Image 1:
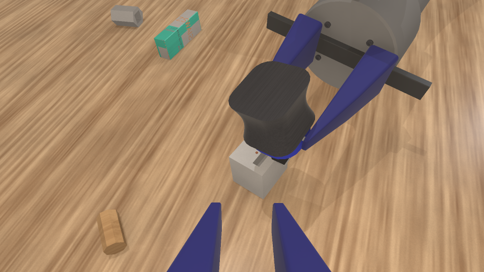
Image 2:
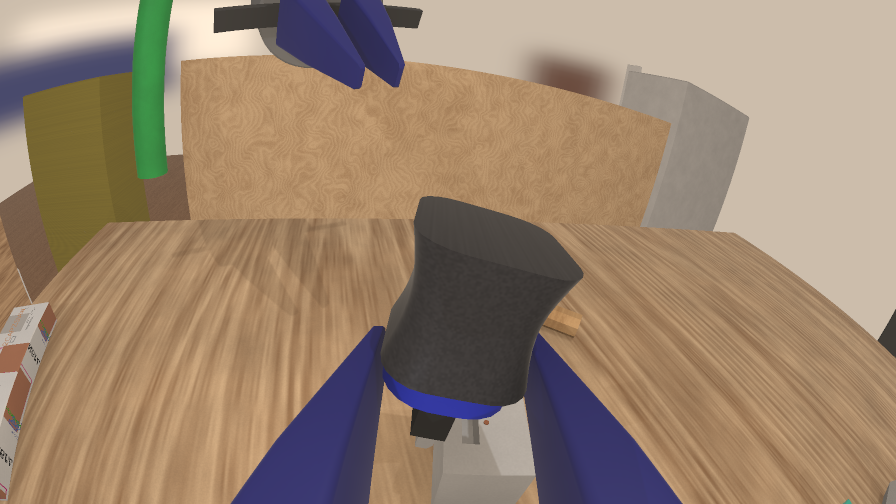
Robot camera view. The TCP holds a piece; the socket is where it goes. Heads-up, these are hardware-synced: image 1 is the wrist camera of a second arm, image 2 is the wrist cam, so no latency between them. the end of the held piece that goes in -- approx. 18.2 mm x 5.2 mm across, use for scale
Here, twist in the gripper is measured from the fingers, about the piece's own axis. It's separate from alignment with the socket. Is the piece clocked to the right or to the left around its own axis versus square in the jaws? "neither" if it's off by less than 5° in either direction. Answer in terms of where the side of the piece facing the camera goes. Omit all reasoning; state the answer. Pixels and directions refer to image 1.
neither

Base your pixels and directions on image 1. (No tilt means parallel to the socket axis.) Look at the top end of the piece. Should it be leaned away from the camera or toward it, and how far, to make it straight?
Away from the camera, 2 degrees

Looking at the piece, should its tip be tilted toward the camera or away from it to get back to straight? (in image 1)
toward

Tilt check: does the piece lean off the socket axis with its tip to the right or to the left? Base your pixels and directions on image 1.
right

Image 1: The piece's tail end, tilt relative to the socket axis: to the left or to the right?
left

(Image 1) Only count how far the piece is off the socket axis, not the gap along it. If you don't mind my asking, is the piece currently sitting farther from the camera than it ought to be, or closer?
closer

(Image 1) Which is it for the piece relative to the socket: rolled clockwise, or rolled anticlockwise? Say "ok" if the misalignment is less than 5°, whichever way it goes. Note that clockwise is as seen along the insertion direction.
ok

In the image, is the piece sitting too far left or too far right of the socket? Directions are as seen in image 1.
Right
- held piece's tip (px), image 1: (287, 158)
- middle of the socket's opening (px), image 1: (263, 156)
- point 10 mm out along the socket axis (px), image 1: (262, 148)
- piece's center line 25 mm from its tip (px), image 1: (282, 138)
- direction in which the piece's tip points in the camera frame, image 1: [0.26, 0.60, 0.75]
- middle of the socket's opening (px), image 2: (470, 421)
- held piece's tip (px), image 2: (421, 432)
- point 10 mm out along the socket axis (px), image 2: (475, 404)
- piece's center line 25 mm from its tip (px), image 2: (441, 380)
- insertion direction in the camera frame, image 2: [-0.14, 0.88, 0.46]
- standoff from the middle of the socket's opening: 1 mm
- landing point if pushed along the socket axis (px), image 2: (421, 434)
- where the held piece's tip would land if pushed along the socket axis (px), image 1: (287, 159)

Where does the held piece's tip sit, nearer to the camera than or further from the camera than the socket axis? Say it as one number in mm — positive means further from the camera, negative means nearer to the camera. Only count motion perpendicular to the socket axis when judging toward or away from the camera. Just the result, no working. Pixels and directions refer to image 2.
-10

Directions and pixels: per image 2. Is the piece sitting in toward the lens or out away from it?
in
